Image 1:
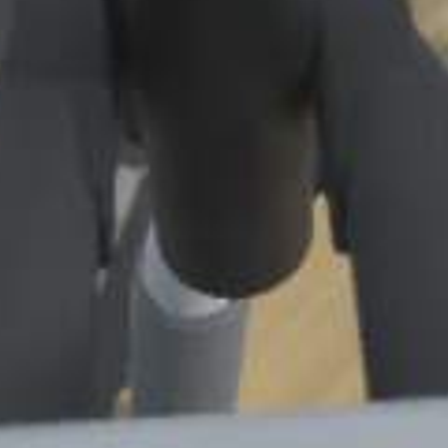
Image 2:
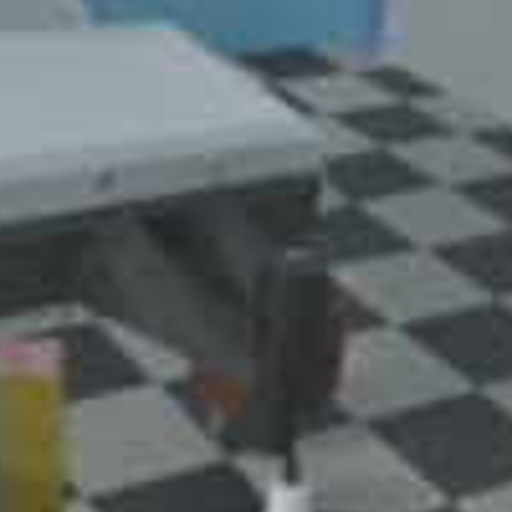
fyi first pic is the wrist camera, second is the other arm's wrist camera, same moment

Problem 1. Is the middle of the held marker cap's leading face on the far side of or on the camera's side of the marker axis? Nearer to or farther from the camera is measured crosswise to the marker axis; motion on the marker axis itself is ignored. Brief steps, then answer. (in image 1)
Image 1: leading end at (235, 228), marker at (200, 178)
Image 2: leading end at (265, 445), marker at (292, 456)
Let g be the gap along the axis, d the offset away from image 1's camera, and s the offset to the right in image 1
s ≈ 3.1 mm
In image 1 it looks -3.6 mm out along the axis: 0.52 g + 0.85 d - 0.02 s = -3.6
In image 2 it looks 1.8 mm out along the axis: 0.88 g - 0.33 d - 0.33 s = 1.8
Solving: g = 1.3 mm, d = -5.0 mm
Final answer: camera's side

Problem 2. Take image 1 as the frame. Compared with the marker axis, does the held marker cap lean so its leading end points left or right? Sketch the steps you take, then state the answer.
Leading end at (235, 228)
20 mm back along its center line: (224, 79)
If it were straight, that would be at (251, 80)
The difference has a component of 26.9 px left
At about 14.28 px/mm, that's 26.9 / 14.28 = 1.9 mm
Its tail end leans asin(1.9 / 20) = 5° that way, so its leading end points right
Final answer: right

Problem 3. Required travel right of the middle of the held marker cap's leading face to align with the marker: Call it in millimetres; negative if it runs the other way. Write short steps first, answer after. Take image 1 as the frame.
Leading end at (235, 228), marker at (200, 178)
Gap along the axis ≈ 1.3 mm
Pushed straight on, it lands at (234, 236)
Its miss has a component of 39.2 px right
Scale that way ≈ 12.45 px/mm
Offset = 39.2 / 12.45 = 3.1 mm
Final answer: -3.1
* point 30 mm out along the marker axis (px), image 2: (303, 324)
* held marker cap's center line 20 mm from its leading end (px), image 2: (278, 357)
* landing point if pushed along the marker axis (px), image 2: (265, 451)

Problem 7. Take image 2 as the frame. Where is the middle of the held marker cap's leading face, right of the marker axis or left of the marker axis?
left

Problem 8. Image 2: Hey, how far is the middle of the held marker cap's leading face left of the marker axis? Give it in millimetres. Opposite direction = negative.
5.7
